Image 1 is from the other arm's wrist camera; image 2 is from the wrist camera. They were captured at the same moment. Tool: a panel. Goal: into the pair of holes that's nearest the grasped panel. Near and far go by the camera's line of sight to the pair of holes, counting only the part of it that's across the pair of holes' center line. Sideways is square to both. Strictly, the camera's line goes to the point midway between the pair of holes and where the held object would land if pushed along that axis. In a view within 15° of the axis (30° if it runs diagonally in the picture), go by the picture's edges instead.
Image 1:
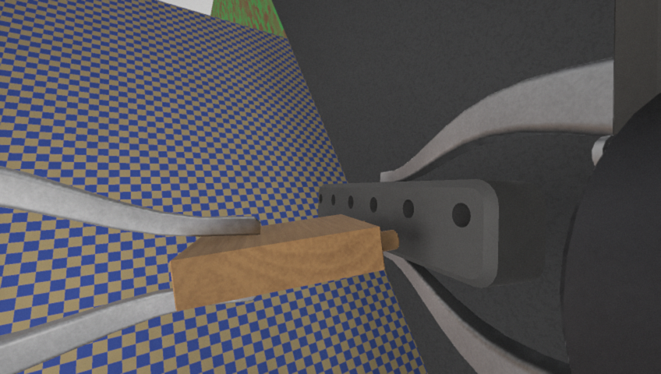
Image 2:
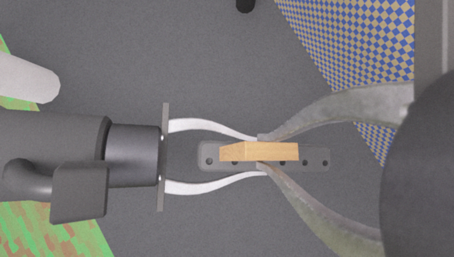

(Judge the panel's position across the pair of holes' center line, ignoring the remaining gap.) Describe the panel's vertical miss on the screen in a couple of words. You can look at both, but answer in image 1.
Too far down

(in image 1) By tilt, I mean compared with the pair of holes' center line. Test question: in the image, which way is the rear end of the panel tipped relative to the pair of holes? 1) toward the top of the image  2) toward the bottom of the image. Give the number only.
2

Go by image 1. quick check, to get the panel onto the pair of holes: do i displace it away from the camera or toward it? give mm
toward the camera, 13 mm

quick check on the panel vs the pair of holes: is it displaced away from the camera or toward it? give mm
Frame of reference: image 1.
away from the camera, 13 mm

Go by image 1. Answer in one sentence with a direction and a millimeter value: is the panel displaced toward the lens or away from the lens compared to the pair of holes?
It is displaced 13 mm away from the lens.

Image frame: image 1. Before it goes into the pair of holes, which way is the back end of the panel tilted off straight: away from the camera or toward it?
The back end is tilted 8° away from the camera.

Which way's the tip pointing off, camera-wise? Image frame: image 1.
Toward the camera.
